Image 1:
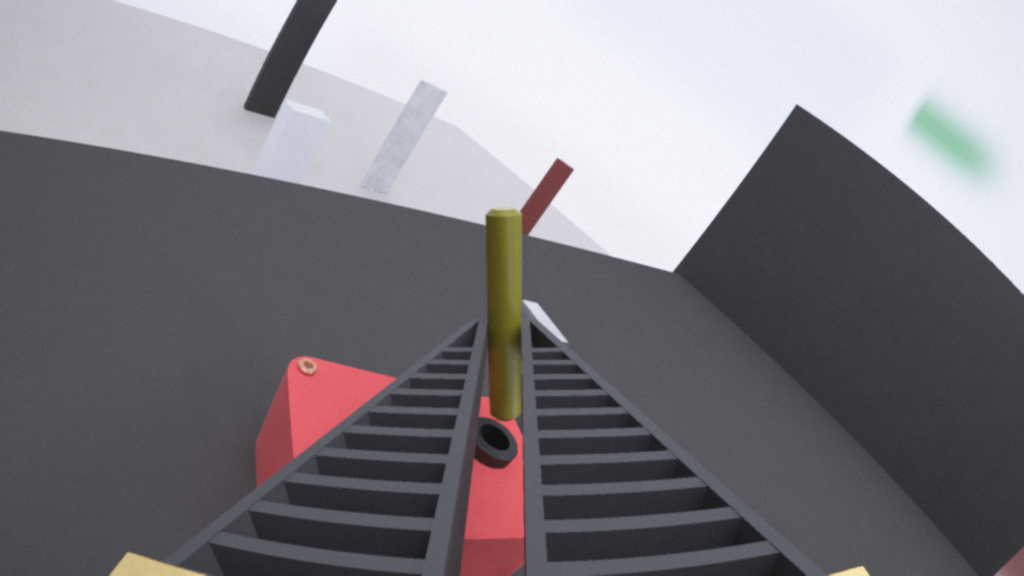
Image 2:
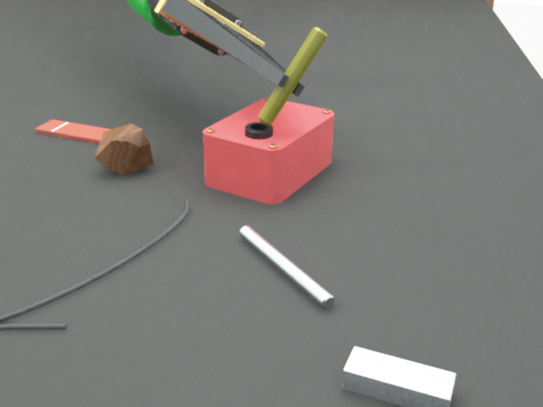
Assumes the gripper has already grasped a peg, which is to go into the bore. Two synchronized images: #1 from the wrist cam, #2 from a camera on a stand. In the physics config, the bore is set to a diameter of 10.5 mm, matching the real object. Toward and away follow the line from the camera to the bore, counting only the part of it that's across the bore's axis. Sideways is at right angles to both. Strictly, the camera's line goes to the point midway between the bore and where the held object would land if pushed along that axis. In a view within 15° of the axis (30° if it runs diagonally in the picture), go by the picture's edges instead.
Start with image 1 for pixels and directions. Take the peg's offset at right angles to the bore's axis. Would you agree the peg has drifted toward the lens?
No

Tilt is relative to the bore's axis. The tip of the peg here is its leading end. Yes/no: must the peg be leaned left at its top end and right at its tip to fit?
no

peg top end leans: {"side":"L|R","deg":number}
{"side":"L","deg":33.5}
